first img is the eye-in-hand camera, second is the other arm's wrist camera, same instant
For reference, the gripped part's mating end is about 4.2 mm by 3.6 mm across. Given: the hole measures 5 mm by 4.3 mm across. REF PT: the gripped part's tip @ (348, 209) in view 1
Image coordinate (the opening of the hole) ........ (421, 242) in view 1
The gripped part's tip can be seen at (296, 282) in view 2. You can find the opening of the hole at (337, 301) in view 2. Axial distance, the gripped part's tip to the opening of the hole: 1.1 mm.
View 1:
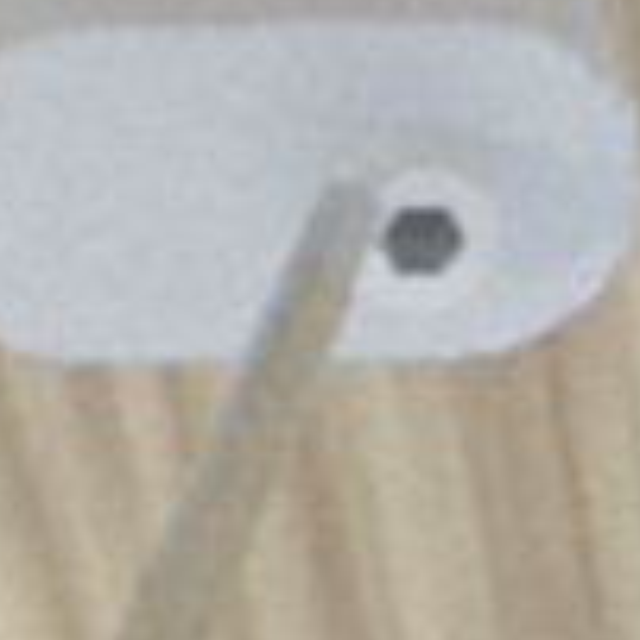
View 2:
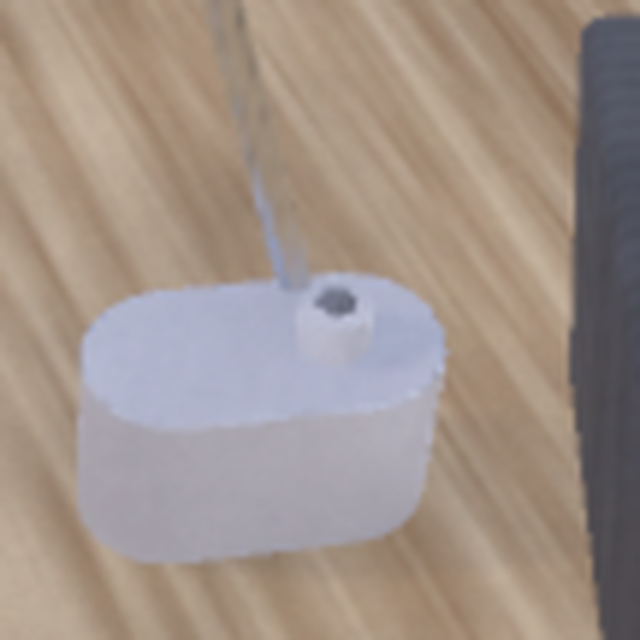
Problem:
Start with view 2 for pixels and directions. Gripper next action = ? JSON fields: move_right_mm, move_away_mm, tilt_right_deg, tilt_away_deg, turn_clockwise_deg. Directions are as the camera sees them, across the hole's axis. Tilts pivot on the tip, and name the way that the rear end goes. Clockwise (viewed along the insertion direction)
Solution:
{"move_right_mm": 4.7, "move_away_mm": -1.2, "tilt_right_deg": 14, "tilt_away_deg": 4, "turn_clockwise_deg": 10}
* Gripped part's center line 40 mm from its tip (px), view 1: (184, 591)
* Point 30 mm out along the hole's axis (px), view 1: (472, 526)
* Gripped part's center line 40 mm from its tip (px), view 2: (228, 25)
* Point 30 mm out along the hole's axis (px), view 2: (361, 103)
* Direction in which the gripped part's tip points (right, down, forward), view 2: [0.17, 0.71, 0.68]
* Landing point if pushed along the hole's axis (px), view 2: (295, 288)
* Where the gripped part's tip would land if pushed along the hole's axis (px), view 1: (347, 201)
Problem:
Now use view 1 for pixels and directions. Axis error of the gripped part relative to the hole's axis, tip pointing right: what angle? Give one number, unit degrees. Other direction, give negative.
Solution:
14
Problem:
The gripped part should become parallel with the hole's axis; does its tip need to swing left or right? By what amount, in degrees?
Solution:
Left, 14 degrees
